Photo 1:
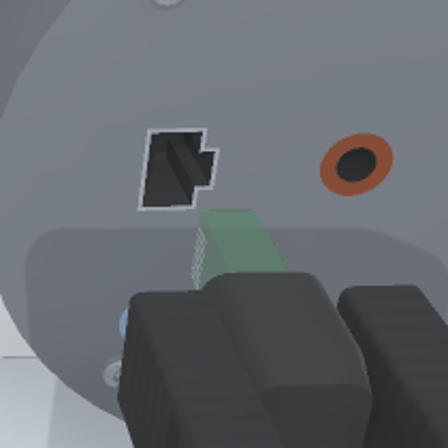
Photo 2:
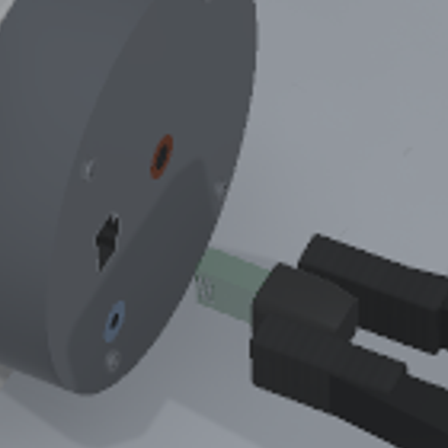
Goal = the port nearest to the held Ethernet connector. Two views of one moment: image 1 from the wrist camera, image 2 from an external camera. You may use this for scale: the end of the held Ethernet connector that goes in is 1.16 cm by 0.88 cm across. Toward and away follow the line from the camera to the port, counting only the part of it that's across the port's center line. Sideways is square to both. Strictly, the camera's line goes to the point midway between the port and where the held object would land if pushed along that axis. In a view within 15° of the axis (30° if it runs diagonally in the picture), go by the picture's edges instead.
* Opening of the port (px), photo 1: (171, 169)
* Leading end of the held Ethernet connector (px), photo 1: (220, 248)
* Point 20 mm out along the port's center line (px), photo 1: (211, 244)
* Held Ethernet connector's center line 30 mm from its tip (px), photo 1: (294, 402)
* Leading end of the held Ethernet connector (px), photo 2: (203, 274)
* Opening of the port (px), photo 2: (105, 243)
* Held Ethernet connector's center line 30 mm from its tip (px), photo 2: (328, 325)
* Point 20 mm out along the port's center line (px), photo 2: (188, 273)
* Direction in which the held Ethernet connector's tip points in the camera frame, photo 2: [-0.89, -0.39, 0.25]
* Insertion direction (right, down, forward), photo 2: [-0.90, -0.37, 0.24]
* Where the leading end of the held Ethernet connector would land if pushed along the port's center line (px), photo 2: (104, 238)
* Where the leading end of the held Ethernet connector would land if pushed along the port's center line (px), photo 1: (172, 159)

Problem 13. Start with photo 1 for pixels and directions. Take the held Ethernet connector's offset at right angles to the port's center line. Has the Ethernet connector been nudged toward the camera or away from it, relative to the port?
Toward it

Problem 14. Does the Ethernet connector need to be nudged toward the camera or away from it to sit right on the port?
Away from it

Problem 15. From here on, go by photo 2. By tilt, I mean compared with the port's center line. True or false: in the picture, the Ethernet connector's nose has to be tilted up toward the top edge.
False

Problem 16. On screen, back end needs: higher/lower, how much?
Higher, 2°
